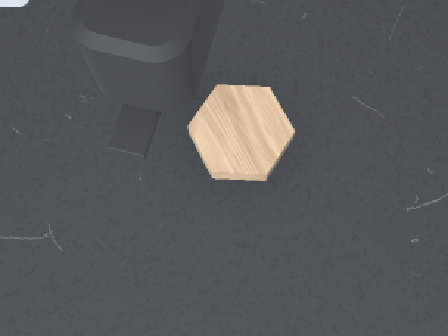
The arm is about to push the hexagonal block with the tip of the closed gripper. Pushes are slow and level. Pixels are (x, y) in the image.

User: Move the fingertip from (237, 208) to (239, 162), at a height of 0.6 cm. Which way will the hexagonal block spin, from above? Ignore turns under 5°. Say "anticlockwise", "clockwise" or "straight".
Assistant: straight
